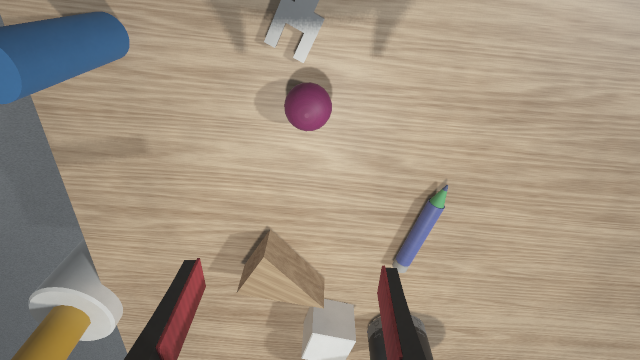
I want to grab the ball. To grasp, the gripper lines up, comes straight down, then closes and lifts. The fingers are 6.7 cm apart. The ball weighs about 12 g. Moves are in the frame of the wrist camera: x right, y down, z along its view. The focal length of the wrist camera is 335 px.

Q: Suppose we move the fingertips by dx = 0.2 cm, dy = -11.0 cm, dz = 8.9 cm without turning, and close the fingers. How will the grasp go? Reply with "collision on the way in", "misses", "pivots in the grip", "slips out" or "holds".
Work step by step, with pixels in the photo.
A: Open fingertips: [254, 64] and [358, 67]
Their height above the table: 2.3 cm
Way in: clear.
Between the pads: nothing. They close 0.7 cm to the side of it.
Answer: misses

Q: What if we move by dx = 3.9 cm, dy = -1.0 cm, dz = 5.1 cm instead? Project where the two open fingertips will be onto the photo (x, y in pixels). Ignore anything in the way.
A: [309, 226] and [434, 231]

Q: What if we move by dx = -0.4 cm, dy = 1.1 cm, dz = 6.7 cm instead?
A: [236, 258] and [351, 263]

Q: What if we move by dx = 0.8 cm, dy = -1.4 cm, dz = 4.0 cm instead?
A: [247, 222] and [381, 227]

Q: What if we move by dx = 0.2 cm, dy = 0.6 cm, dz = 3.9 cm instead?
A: [234, 262] and [369, 267]

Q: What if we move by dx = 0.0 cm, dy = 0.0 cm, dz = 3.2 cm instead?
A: [226, 253] and [367, 259]

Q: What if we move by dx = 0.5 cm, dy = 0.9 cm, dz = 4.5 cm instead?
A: [242, 265] and [372, 270]

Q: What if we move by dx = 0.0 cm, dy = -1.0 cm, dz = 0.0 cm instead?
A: [203, 245] and [379, 252]
